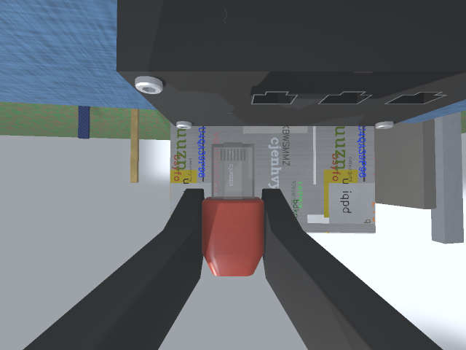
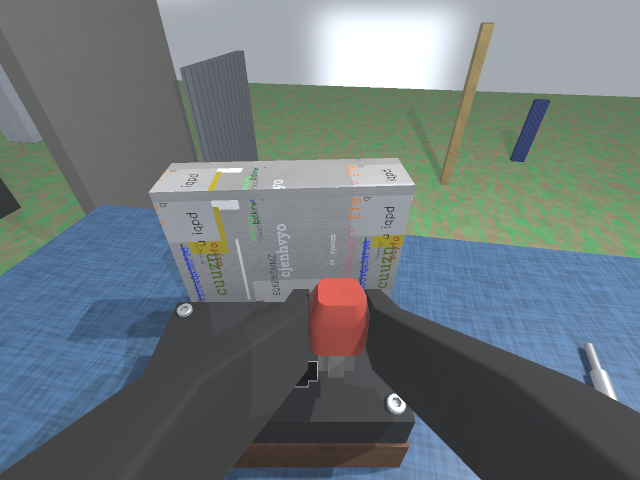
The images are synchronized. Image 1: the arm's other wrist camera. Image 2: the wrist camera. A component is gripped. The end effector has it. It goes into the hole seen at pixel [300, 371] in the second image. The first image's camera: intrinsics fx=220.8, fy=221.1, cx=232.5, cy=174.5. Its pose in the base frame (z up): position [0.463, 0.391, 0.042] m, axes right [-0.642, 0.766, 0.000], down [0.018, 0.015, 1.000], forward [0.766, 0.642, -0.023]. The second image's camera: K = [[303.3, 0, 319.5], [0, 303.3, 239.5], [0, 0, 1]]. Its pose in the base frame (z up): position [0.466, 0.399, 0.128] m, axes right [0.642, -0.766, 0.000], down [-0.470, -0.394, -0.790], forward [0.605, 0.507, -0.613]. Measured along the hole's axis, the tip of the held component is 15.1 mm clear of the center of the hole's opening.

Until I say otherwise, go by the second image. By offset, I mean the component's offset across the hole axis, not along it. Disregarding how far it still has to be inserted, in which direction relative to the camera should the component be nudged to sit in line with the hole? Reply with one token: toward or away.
away
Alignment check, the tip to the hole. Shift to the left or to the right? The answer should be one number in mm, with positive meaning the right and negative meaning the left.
-12
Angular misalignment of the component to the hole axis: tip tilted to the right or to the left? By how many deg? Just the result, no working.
0.0 degrees
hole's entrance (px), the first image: (273, 99)
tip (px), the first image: (232, 145)
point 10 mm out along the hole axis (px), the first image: (273, 131)
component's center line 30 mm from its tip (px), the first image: (232, 251)
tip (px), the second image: (335, 362)
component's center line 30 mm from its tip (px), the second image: (338, 303)
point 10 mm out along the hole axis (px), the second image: (299, 356)
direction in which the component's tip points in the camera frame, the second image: [0.00, 0.79, 0.61]
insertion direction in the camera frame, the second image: [0.00, 0.79, 0.61]
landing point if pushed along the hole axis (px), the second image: (333, 384)
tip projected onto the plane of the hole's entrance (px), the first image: (232, 93)
